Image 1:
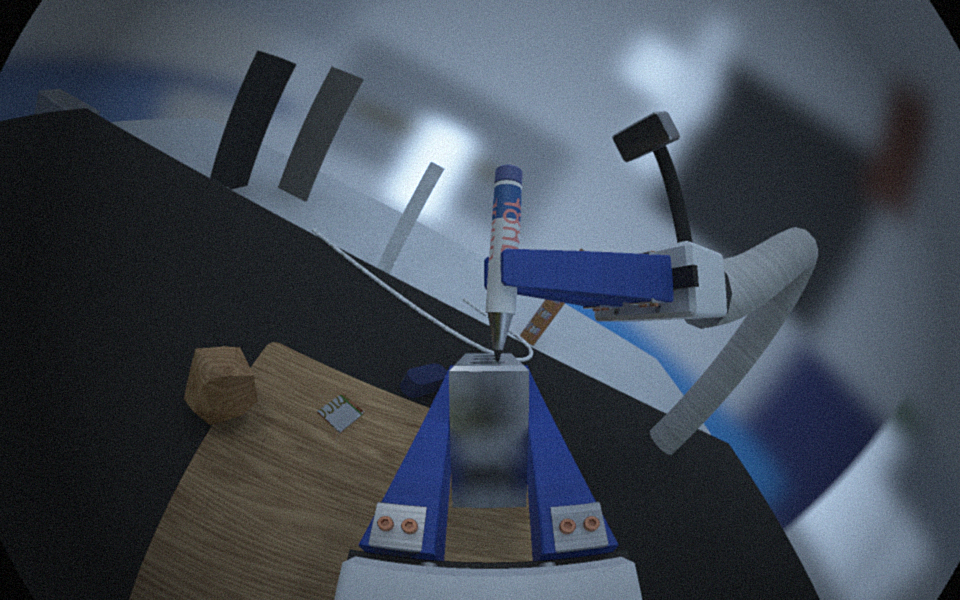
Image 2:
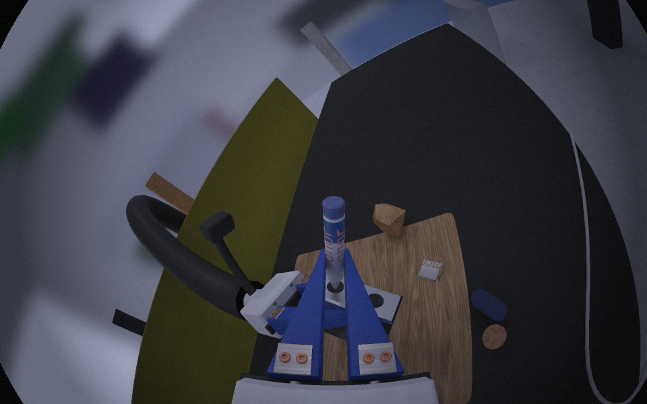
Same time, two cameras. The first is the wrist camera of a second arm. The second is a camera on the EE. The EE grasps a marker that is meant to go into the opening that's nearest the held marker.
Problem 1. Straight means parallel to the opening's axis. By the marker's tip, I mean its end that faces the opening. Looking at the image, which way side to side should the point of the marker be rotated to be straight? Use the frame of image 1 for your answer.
Right
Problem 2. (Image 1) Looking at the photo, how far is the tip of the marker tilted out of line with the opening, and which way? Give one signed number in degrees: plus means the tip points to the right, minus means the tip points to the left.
-4°
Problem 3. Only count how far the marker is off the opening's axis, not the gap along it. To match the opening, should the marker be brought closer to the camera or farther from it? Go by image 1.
Closer
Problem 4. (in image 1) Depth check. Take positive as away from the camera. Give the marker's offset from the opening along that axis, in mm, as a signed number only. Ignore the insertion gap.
+2
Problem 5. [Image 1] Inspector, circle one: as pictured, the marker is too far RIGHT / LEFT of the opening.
Right
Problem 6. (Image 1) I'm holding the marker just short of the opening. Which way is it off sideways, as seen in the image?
Right.
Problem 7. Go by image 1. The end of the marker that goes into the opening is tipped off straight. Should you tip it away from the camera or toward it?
away
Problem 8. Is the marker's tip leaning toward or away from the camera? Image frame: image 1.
It's leaning toward the camera.
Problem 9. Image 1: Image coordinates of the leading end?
(497, 361)
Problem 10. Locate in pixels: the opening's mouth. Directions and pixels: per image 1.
(487, 362)
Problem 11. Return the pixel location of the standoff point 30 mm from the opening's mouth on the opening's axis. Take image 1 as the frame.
(486, 296)
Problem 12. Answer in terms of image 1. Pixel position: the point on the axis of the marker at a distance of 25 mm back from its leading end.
(500, 307)
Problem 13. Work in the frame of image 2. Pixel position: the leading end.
(335, 290)
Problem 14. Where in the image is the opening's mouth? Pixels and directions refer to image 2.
(335, 286)
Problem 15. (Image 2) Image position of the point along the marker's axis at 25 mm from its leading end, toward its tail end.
(335, 273)
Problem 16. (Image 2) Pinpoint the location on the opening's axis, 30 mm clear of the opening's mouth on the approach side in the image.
(335, 263)
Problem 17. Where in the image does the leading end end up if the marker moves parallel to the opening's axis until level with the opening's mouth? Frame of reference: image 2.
(335, 290)
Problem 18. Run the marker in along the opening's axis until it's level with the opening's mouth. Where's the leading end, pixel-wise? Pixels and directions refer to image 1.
(497, 362)
